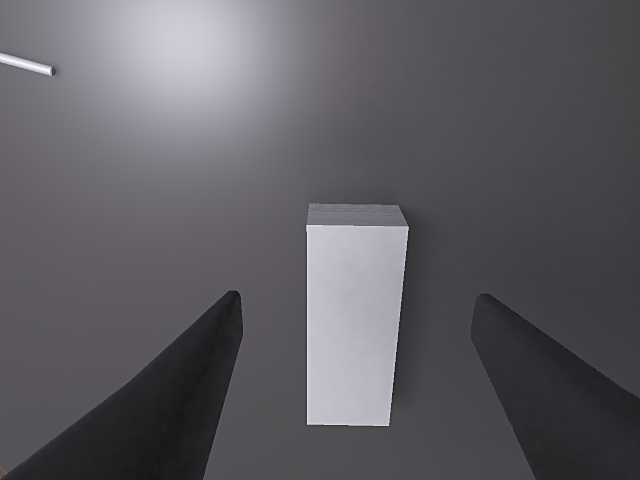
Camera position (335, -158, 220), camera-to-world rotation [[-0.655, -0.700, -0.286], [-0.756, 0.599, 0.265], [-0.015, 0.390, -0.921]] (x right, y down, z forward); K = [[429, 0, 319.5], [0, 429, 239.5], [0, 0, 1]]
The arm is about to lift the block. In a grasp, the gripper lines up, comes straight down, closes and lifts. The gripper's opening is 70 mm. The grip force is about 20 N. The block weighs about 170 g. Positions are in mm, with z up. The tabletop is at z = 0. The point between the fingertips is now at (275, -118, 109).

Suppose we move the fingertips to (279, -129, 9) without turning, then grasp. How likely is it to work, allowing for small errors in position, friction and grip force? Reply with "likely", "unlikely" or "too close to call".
unlikely
